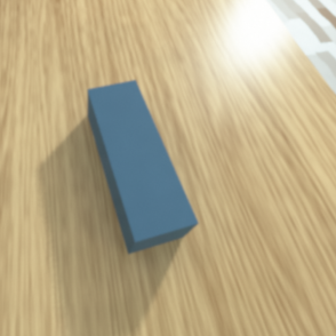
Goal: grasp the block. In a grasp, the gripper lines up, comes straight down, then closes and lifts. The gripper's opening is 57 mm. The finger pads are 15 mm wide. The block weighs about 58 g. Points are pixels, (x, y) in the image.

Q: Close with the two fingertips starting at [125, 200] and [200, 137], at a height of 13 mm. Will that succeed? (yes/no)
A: no
